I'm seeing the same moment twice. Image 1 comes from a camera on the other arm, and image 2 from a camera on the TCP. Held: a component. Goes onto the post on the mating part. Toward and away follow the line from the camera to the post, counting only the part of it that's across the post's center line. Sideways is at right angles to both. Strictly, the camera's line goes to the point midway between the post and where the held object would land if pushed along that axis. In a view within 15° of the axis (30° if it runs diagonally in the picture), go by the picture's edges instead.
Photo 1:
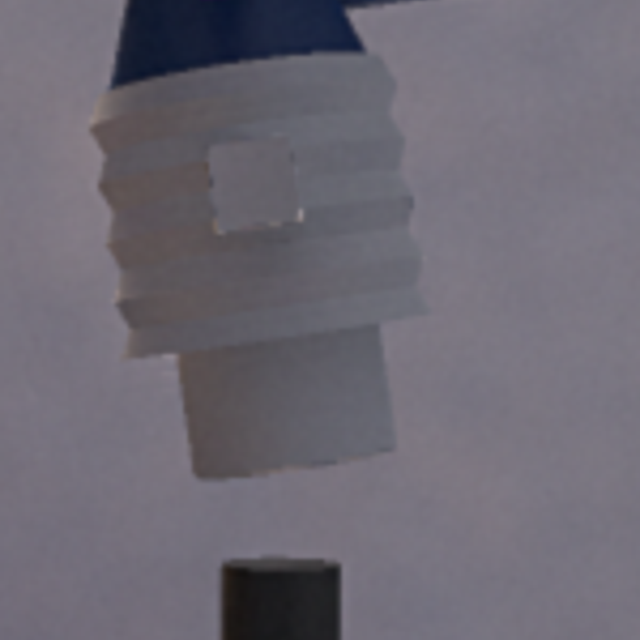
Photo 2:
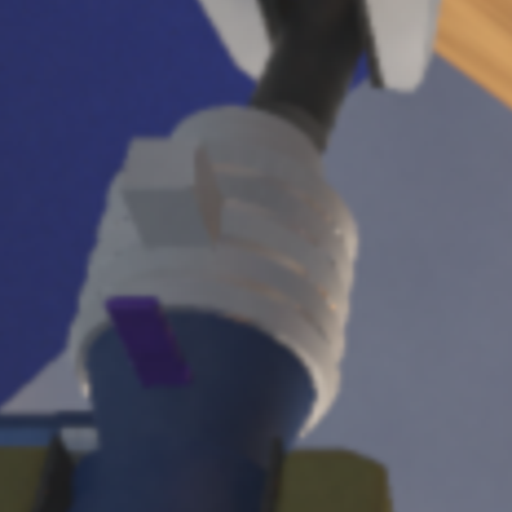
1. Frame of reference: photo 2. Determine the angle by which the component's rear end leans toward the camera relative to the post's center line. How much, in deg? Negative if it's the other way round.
5
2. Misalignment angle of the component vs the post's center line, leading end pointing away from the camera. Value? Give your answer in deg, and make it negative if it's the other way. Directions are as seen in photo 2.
5
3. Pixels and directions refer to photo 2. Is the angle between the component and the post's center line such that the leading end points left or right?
Left
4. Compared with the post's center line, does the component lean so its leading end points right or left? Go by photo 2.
Left
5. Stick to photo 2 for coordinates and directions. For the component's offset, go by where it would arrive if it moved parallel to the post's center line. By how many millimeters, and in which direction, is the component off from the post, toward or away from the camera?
2 mm toward the camera
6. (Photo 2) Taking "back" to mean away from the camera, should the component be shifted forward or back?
back
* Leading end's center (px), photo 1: (296, 463)
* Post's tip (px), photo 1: (281, 563)
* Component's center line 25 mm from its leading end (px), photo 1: (241, 92)
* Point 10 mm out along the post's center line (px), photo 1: (283, 412)
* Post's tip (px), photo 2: (284, 133)
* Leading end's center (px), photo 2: (247, 162)
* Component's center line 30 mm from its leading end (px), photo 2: (194, 425)
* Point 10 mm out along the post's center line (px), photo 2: (254, 208)
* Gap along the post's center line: 7 mm
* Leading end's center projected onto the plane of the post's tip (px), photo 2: (268, 112)
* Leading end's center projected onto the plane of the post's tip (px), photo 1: (295, 567)
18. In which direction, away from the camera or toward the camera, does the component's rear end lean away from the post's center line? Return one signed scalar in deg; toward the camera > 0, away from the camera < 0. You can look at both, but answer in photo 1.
1
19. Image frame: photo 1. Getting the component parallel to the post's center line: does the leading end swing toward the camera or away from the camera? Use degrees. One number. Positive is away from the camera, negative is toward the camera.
-1
